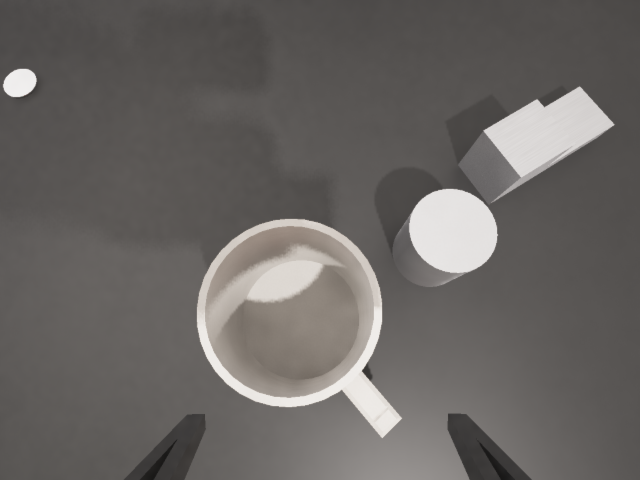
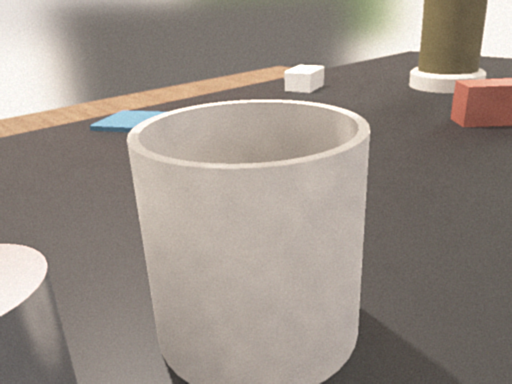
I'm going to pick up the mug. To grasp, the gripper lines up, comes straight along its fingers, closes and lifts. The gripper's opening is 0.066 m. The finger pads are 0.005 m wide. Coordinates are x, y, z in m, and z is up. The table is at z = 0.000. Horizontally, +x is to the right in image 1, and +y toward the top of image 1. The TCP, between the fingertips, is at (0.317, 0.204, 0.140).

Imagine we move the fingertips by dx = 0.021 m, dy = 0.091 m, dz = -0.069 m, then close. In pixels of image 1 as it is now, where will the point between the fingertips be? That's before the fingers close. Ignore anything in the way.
(366, 197)

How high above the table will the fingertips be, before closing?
0.071 m

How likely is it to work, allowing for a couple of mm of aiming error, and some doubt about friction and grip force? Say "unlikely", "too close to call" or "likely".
unlikely
